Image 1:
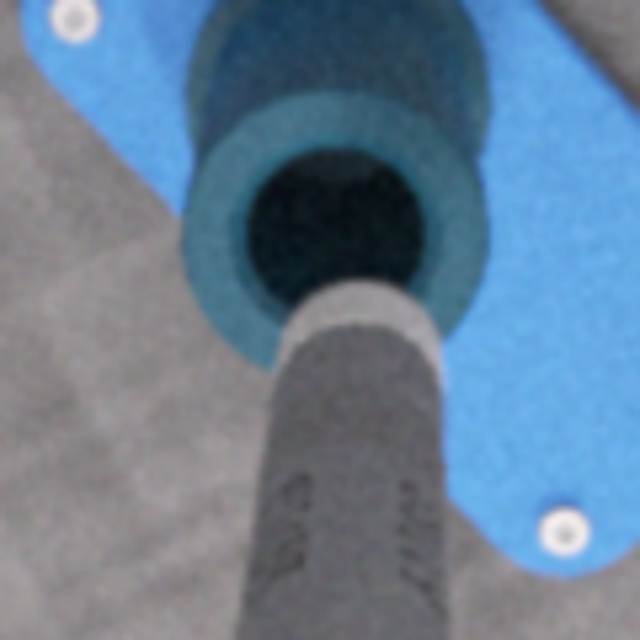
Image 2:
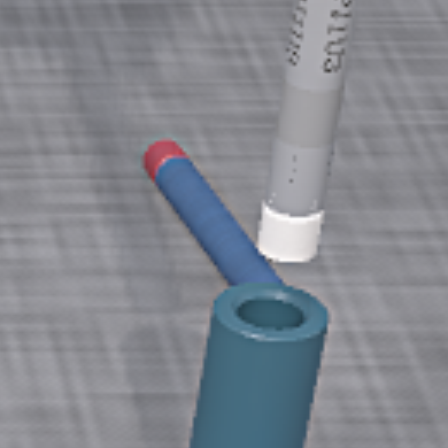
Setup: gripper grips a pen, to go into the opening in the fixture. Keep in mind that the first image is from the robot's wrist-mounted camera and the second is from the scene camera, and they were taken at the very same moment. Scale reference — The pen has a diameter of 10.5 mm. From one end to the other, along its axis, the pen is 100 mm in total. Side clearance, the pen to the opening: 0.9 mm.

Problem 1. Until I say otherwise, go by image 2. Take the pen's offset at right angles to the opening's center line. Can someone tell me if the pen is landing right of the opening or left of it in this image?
It's landing right of it.

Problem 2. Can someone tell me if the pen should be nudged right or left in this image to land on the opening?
It should be nudged left.

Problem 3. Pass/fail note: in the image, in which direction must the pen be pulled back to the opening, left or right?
Left

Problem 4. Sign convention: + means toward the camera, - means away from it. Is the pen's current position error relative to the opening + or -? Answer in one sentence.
The error is +.

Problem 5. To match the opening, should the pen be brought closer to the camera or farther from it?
Farther
